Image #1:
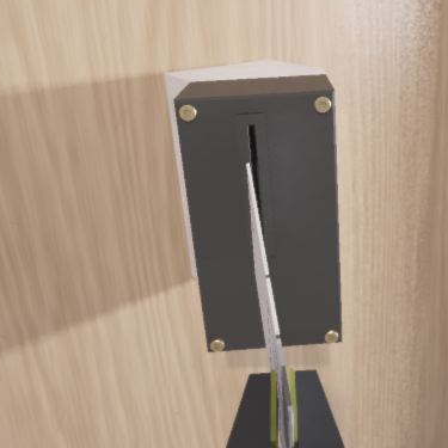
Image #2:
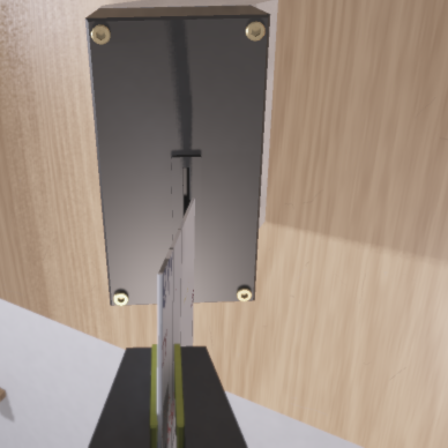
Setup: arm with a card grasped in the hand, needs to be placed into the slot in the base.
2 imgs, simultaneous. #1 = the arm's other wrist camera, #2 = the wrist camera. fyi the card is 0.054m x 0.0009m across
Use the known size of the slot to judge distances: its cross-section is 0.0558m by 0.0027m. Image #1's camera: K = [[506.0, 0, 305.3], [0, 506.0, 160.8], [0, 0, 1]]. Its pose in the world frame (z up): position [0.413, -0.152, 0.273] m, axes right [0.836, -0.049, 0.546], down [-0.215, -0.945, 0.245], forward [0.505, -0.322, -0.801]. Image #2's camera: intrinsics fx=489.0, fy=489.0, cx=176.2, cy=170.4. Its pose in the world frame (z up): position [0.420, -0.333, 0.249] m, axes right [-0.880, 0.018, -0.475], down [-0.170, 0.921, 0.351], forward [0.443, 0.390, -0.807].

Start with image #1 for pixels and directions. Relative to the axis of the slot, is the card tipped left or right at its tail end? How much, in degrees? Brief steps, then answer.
Tip at (252, 222)
50 mm back along its center line: (271, 339)
If it were straight, that would be at (244, 302)
The difference has a component of 31.2 px right
At about 3.57 px/mm, that's 31.2 / 3.57 = 8.7 mm
Its tail end leans asin(8.7 / 50) = 10° that way, so its tip points left
Final answer: 10° right

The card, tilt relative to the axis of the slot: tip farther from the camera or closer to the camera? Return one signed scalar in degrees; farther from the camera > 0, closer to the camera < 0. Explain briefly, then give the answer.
Tip at (252, 222)
50 mm back along its center line: (271, 339)
If it were straight, that would be at (244, 302)
The difference has a component of 40.6 px farther from the camera
At about 3.03 px/mm, that's 40.6 / 3.03 = 13.4 mm
Its tail end leans asin(13.4 / 50) = 16° that way, so its tip points closer to the camera
Final answer: -16

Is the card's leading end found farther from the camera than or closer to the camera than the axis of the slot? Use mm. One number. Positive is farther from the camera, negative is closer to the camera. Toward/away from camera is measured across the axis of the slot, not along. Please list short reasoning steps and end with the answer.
Image #1: tip at (252, 222), slot at (256, 188)
Image #2: tip at (192, 273), slot at (187, 230)
Let g be the gap along the axis, d the offset away from image #1's camera, and s the offset to the right in image #1
s ≈ -0.3 mm
In image #1 it looks 12.5 mm out along the axis: 0.37 g + 0.93 d = 12.5
In image #2 it looks 15.1 mm out along the axis: 0.5 g - 0.84 d - 0.21 s = 15.1
Solving: g = 31.6 mm, d = 0.9 mm
Final answer: 0.9
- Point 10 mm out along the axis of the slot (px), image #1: (255, 197)
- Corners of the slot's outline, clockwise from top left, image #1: (247, 125), (254, 125), (264, 247), (258, 247)
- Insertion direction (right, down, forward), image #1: [-0.05, -0.32, 0.95]
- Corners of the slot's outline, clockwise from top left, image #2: (183, 168), (190, 168), (190, 286), (184, 286)
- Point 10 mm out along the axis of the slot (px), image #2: (188, 243)
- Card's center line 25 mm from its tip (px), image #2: (187, 298)
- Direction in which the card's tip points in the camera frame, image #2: [0.10, -0.10, 0.99]
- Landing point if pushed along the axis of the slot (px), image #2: (188, 228)
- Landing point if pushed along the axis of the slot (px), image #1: (255, 190)
